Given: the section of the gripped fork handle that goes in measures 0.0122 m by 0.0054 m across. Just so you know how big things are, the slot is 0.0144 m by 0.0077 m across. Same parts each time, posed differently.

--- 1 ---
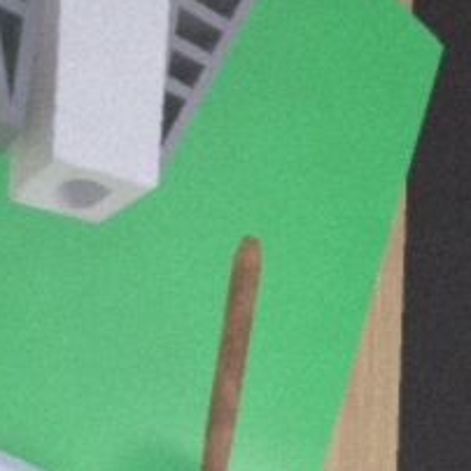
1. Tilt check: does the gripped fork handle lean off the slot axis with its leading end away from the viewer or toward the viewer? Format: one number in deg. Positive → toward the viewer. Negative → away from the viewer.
-5.4

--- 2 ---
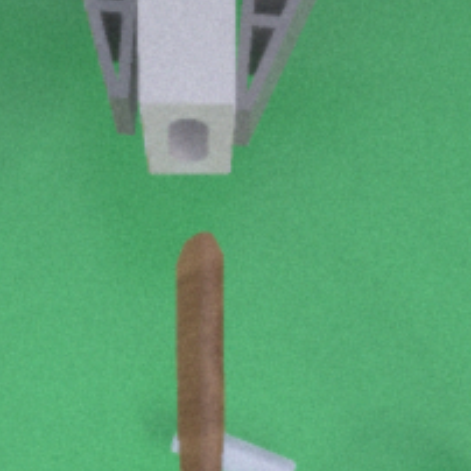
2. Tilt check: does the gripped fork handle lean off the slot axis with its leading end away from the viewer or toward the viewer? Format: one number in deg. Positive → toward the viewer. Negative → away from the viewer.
1.5

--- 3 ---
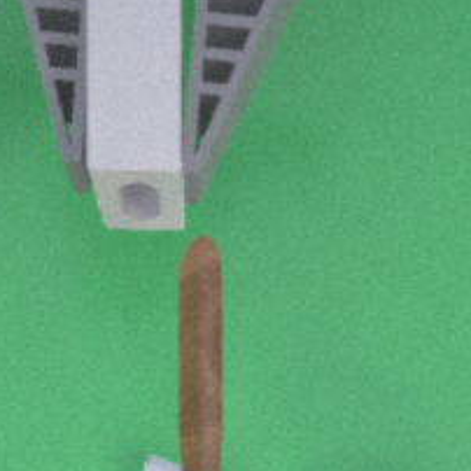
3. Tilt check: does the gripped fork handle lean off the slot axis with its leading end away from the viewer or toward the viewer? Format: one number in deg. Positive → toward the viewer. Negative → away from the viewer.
0.0

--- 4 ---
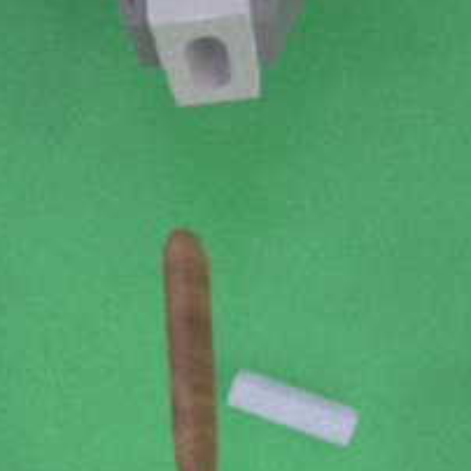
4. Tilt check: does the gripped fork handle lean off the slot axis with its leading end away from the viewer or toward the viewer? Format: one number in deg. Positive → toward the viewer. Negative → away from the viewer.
3.6

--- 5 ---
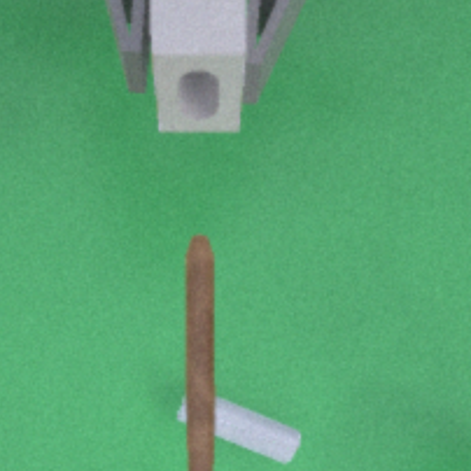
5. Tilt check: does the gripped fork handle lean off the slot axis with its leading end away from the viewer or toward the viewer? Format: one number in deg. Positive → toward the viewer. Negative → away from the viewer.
0.0

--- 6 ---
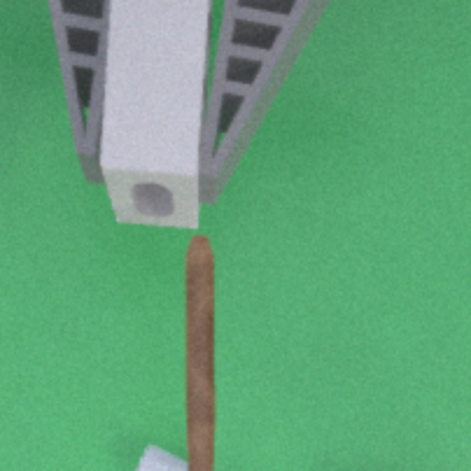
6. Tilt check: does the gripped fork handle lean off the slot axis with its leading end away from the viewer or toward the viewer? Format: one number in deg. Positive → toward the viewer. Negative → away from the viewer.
-3.5

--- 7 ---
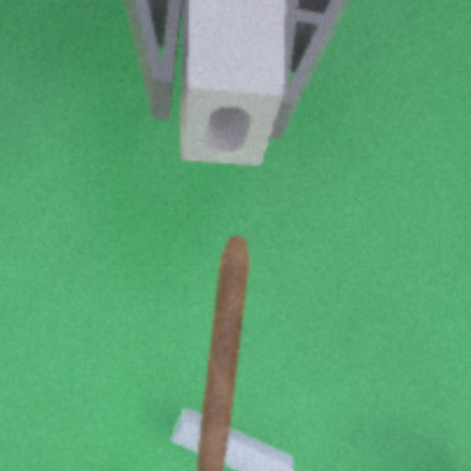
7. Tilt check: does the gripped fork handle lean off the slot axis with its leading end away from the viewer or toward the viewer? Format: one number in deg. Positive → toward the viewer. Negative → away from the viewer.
-0.2

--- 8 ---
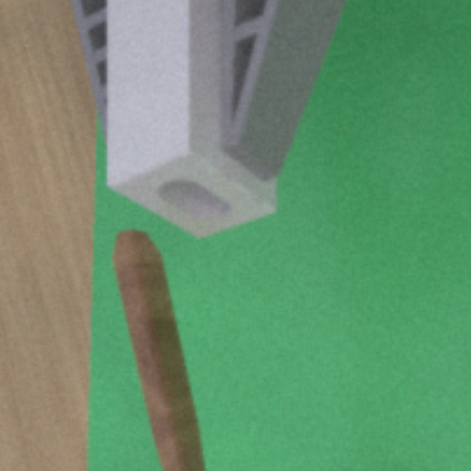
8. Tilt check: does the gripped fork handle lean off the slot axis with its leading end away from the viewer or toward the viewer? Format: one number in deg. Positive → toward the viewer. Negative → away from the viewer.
11.3
